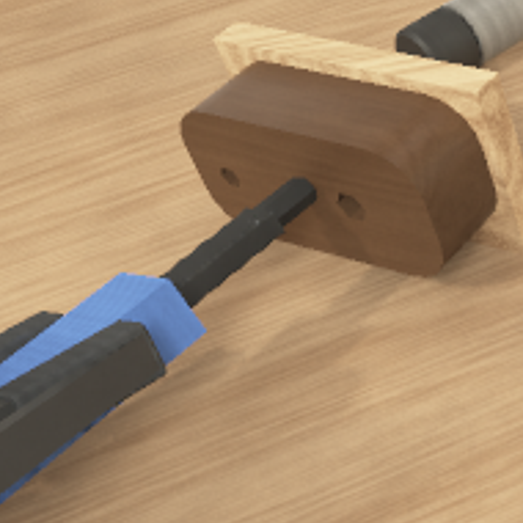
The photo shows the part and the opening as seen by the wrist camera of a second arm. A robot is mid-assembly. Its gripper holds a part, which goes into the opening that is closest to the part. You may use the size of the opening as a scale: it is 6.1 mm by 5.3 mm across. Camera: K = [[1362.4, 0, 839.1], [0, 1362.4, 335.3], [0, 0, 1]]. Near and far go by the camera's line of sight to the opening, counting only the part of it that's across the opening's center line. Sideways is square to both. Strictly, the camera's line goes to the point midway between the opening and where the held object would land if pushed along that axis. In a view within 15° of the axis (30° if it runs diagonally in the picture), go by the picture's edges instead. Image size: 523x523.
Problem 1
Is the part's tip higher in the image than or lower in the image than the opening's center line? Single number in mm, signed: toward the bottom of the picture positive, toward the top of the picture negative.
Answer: -7.3

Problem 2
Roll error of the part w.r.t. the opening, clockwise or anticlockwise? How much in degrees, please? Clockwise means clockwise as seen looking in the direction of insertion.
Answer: Unclear from this view: probably between 10° clockwise and 29° anticlockwise. A closer look or another angle would help.

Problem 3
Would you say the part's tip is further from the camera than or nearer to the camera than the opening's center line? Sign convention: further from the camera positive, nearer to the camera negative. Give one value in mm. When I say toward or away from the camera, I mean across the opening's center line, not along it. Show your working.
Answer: Tip at (306, 187), opening at (351, 207)
Gap along the axis ≈ 0.4 mm
Pushed straight in, it lands at (308, 185)
Its miss has a component of 14.5 px further from the camera
Scale that way ≈ 3.1 px/mm
Offset = 14.5 / 3.1 = 4.7 mm
Answer: 4.7

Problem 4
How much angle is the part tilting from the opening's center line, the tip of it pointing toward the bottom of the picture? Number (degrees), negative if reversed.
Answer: 3
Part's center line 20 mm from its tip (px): (217, 258)
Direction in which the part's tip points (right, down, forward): [0.48, -0.64, 0.60]
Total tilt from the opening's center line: 5°
